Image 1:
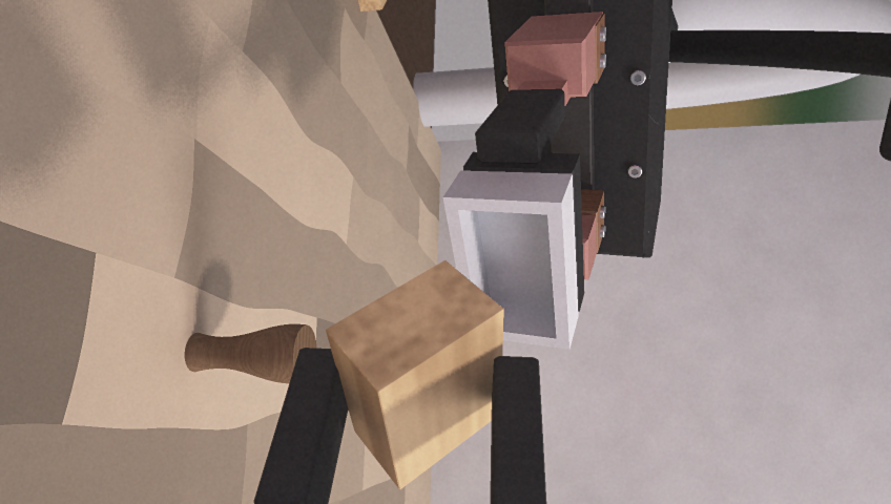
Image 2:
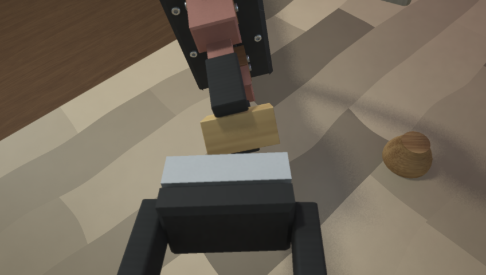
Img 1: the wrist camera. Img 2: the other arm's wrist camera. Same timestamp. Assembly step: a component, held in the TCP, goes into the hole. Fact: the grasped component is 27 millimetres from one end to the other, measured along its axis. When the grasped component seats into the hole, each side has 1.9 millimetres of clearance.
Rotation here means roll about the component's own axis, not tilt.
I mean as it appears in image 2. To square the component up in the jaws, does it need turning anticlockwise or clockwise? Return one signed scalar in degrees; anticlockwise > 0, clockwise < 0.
3
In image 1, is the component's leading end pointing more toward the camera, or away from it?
away
